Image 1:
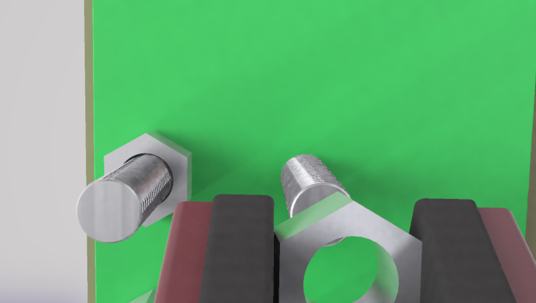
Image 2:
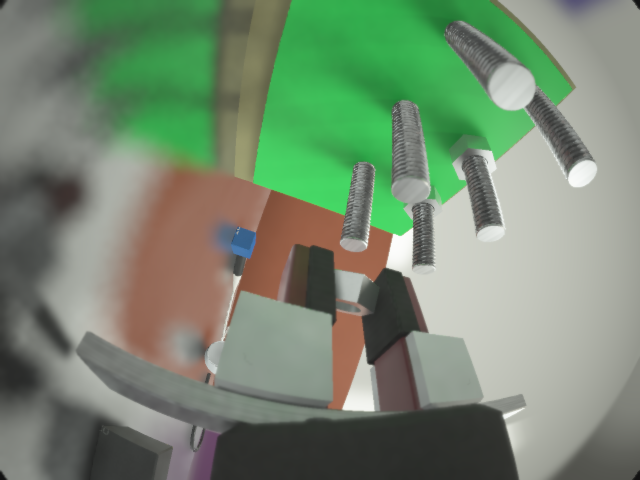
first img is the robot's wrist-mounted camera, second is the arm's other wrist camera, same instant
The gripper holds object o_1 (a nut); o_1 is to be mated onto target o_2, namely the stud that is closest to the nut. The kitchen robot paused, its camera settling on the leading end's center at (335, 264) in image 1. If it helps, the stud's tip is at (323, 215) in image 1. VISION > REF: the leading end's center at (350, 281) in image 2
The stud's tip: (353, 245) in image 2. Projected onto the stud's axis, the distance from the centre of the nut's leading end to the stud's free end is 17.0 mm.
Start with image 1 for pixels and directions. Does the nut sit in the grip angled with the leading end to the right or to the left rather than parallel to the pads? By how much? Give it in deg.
6° left
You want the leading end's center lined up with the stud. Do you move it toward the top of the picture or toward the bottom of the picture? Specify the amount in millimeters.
3.9 mm up
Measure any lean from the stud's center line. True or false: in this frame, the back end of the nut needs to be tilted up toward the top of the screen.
False
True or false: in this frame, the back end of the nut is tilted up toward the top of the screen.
True
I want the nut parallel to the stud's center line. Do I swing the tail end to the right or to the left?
Left
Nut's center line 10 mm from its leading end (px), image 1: (351, 283)
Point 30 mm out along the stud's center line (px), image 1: (347, 264)
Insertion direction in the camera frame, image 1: [-0.01, -0.11, 0.99]
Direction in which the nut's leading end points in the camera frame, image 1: [-0.09, -0.07, 0.99]
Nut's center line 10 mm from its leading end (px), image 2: (343, 306)
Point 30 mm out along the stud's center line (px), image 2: (341, 316)
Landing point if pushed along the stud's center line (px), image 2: (356, 241)
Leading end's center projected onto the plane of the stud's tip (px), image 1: (323, 236)
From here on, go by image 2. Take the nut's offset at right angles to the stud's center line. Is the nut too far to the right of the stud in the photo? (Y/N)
Y
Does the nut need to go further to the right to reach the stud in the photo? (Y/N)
N
